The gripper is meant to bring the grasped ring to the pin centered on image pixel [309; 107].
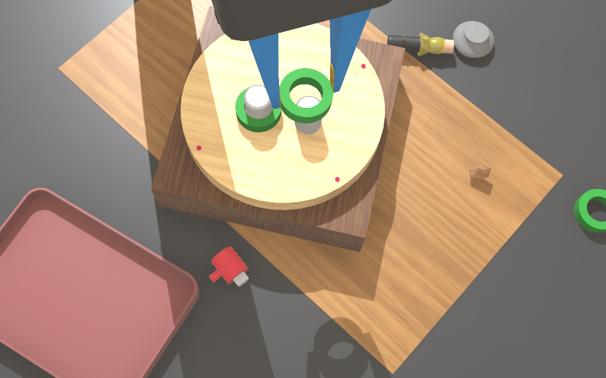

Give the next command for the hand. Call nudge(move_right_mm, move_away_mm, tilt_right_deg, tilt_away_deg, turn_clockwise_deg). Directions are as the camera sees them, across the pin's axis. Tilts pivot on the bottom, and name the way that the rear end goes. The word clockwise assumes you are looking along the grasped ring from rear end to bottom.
nudge(4.0, 25.8, -2, 1, 0)

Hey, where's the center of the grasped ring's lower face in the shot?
[305, 99]

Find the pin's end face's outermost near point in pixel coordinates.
[308, 118]

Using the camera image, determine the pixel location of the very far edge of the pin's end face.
[310, 96]

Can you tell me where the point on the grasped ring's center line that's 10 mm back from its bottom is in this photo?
[306, 93]

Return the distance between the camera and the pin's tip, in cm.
67.1 cm

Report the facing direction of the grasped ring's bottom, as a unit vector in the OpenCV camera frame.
[-0.06, 0.32, 0.94]

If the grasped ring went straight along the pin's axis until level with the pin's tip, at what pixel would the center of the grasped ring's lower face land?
[302, 133]
